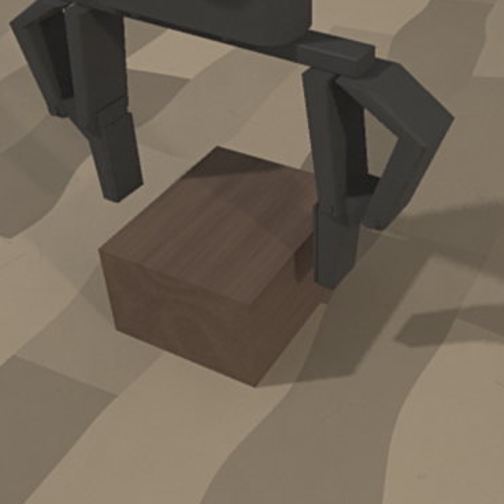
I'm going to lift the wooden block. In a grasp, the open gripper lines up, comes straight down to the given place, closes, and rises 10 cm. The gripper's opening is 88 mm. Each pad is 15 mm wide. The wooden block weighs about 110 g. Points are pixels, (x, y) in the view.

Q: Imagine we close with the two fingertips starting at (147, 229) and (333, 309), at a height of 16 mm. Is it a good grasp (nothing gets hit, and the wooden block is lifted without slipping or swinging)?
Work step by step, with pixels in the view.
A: Way in: clear.
The fingers overlap it by 24 mm from their tips.
Width at the pads: 62 mm
Once gripped, the pads press on it about 5° from head-on.
Weight: about 110 g
Center of mass: (234, 257), 1 mm horizontally from the middle of where it's gripped
The pads can hold that.
Answer: Yes.
